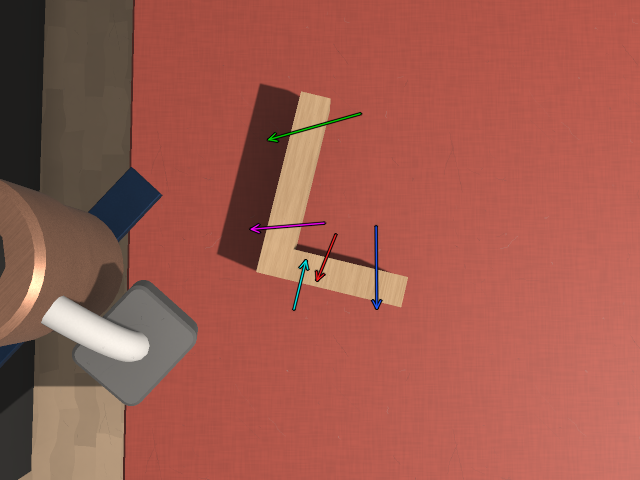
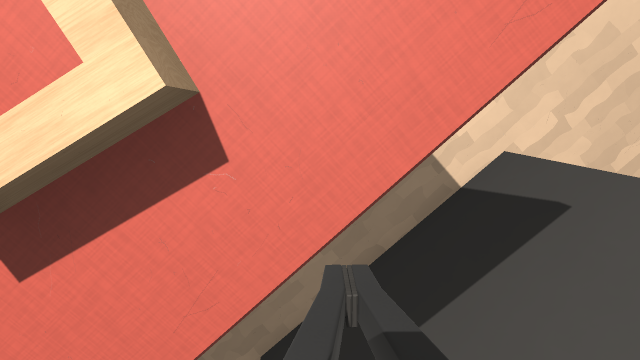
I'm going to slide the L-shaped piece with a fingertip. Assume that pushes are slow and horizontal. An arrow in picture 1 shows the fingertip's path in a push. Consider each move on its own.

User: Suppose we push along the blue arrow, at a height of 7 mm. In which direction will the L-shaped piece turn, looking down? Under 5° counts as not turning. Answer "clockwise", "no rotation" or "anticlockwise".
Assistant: clockwise

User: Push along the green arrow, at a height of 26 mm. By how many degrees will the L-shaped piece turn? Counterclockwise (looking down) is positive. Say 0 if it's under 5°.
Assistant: 28
